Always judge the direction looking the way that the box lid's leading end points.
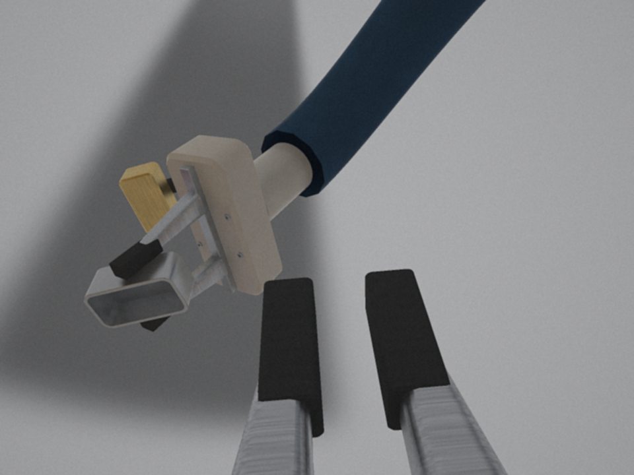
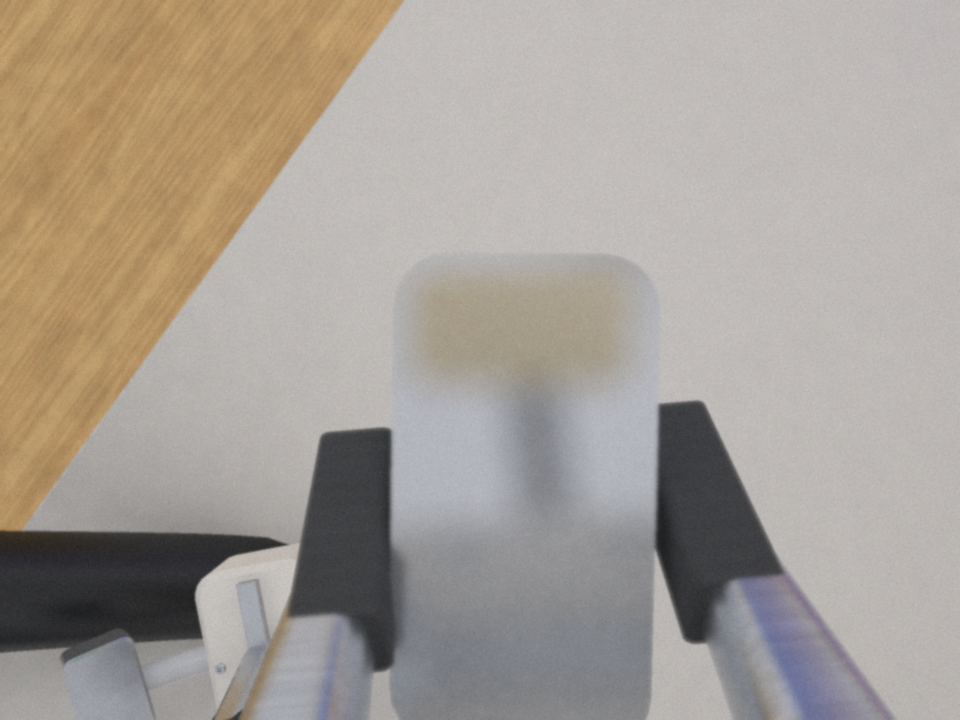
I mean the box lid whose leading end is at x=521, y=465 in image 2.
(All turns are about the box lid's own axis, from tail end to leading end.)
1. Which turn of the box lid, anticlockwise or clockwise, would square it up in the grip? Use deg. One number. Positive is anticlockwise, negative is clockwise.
+6

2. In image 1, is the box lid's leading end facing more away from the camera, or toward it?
Toward

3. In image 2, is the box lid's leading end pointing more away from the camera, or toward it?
Away
